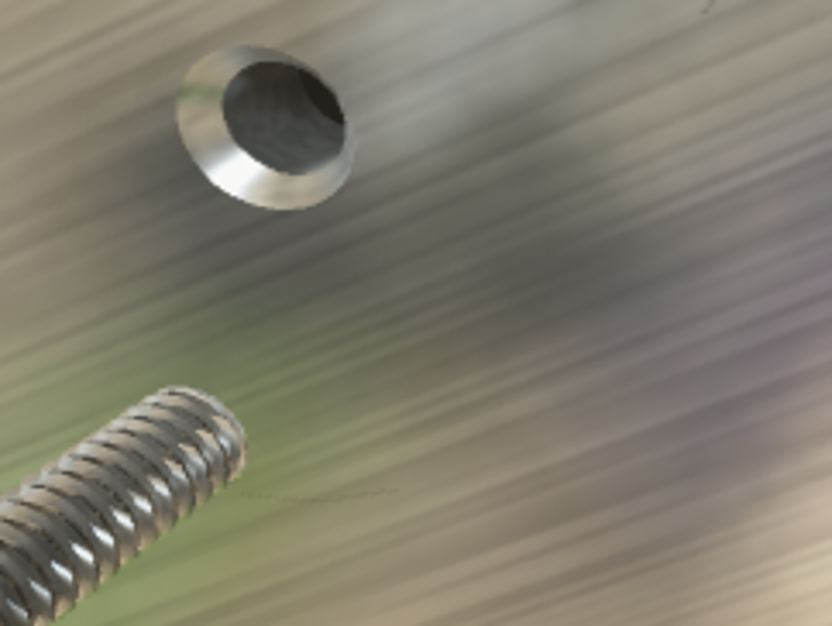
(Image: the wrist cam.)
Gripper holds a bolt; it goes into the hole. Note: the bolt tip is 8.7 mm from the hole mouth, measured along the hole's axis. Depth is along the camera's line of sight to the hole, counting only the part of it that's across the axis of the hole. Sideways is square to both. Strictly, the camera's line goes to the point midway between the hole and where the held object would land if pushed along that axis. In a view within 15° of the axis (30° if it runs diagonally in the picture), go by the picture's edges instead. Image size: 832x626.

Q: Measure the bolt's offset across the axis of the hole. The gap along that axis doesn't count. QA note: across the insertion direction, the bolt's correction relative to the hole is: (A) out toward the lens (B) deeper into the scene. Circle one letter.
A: A
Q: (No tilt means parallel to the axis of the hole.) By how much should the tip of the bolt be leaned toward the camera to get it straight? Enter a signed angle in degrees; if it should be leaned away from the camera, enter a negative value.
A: -6°
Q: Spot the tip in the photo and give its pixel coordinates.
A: [198, 433]
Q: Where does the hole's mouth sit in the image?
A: [266, 129]
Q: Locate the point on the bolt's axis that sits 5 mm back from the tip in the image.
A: [104, 502]
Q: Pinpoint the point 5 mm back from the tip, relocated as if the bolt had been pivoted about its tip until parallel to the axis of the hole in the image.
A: [116, 503]
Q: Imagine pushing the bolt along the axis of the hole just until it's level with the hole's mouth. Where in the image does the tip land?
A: [313, 336]
